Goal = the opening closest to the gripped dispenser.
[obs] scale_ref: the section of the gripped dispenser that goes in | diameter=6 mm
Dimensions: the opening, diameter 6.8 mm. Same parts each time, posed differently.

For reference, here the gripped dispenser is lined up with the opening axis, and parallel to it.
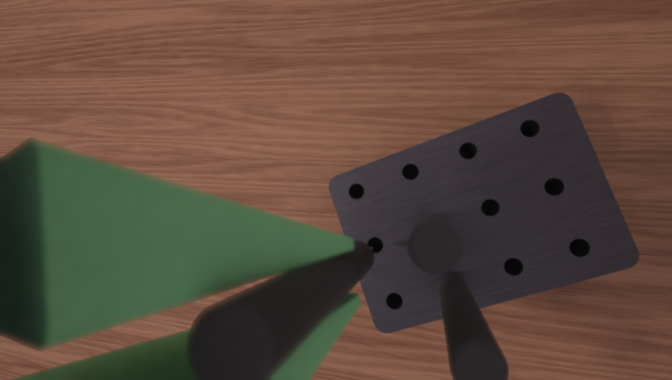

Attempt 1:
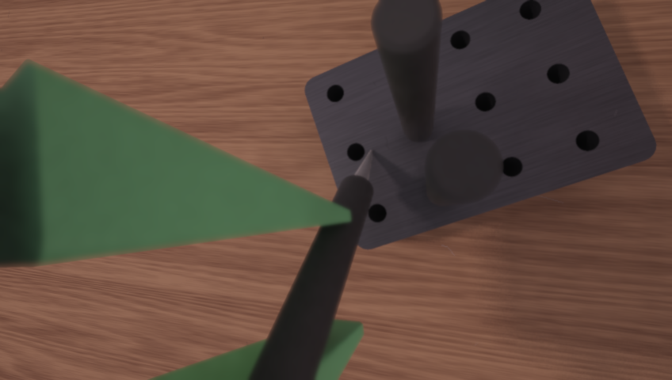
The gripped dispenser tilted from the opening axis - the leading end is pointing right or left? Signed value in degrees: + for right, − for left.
+3
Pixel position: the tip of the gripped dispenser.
(371, 151)
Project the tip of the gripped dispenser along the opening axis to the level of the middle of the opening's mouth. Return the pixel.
(371, 151)
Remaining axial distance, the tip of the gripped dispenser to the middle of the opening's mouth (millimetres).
Hard to tell when looking along the axis: probably 0 to 13 mm. A side view would settle it.

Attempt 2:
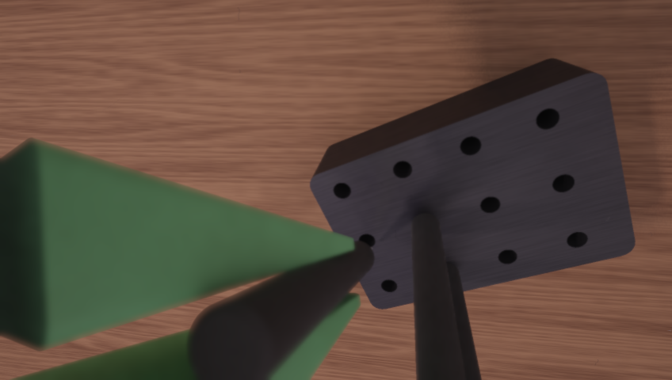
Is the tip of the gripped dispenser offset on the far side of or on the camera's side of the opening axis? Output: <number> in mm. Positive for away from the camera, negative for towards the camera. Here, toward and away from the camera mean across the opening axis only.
0
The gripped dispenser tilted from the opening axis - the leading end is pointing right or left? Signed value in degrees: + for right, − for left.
+8
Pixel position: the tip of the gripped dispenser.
(370, 248)
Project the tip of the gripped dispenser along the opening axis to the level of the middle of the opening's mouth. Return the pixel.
(371, 240)
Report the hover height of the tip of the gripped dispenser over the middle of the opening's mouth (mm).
5

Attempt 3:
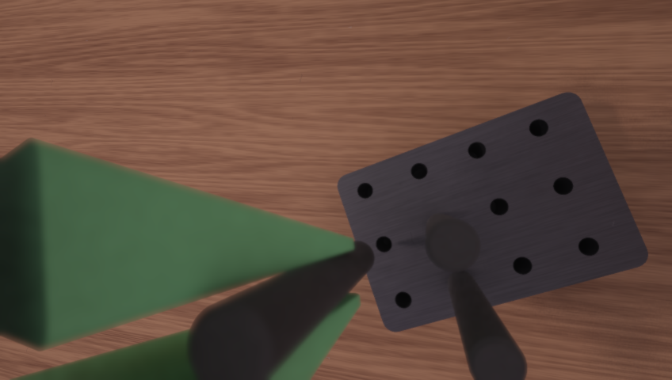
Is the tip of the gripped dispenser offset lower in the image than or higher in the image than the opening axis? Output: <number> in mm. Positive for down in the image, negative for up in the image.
0
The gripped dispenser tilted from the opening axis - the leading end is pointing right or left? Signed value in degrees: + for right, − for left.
0
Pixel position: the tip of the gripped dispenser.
(370, 248)
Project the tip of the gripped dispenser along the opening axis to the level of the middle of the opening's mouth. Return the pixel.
(375, 244)
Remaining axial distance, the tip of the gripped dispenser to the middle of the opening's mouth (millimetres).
Hard to tell when looking along the axis: probably 12 to 28 mm. A side view would settle it.

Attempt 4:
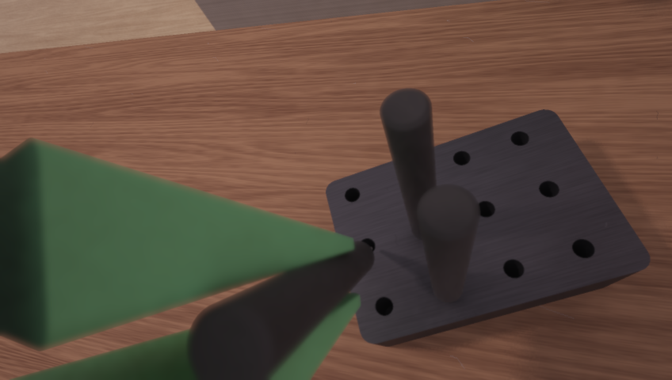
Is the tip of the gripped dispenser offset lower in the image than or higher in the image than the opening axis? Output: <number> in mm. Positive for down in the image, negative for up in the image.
+2
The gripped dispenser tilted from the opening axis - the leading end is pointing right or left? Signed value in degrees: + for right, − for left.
0
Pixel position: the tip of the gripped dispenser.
(370, 248)
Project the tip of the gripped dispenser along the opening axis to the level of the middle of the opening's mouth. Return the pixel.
(372, 251)
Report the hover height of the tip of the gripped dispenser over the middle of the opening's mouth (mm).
5

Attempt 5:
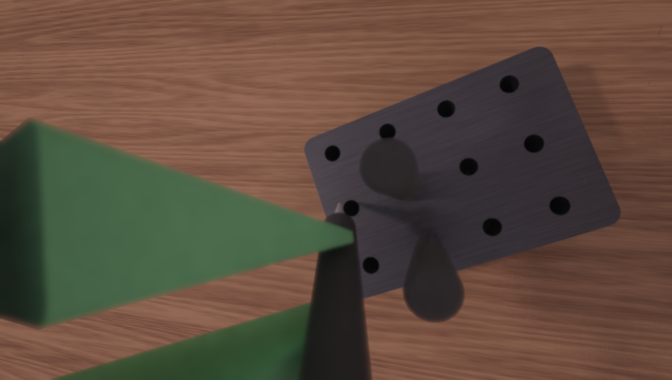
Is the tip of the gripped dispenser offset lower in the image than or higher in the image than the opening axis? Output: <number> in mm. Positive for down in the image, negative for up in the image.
-2
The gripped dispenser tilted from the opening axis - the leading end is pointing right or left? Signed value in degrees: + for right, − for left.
-12
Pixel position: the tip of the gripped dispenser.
(339, 204)
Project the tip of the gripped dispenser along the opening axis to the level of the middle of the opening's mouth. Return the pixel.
(344, 204)
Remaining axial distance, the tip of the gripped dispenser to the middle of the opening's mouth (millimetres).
Hard to tell when looking along the axis: probably 6 to 22 mm. A side view would settle it.

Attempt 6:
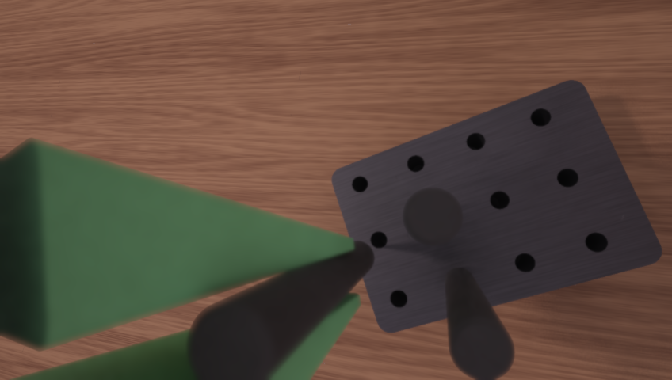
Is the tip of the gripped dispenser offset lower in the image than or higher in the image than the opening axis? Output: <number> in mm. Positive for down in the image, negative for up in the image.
+3
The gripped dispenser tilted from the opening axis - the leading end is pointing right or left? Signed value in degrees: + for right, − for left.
-2
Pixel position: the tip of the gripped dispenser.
(370, 248)
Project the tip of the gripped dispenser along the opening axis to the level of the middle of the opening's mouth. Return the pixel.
(373, 247)
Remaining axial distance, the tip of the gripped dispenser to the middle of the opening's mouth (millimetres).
Hard to tell when looking along the axis: probably 4 to 21 mm. A side view would settle it.

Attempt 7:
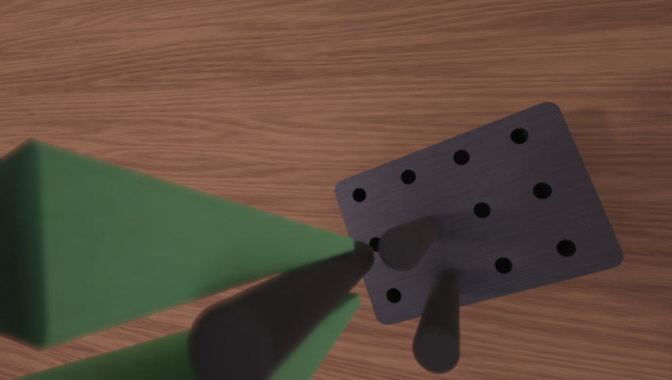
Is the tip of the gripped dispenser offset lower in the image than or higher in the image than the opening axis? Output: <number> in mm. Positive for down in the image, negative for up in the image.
-1
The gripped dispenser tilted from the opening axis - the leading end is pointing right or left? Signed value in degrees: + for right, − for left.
-4
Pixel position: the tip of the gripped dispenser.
(370, 248)
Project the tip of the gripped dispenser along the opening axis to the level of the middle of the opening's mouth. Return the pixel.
(383, 241)
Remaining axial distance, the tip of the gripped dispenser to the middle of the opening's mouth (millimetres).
Hard to tell when looking along the axis: probably 24 to 42 mm. A side view would settle it.
